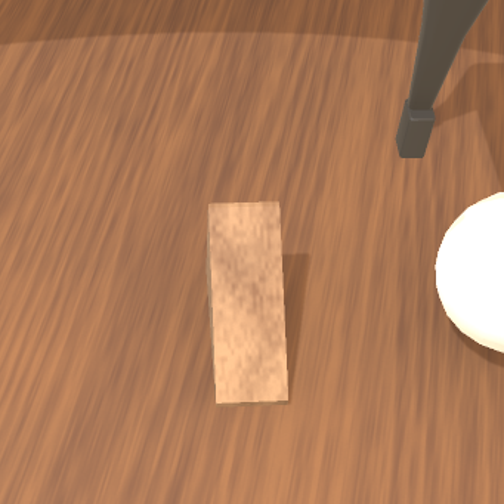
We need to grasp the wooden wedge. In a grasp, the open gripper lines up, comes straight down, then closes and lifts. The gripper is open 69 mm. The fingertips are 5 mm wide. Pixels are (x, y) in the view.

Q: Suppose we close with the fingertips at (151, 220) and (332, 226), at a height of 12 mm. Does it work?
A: No.
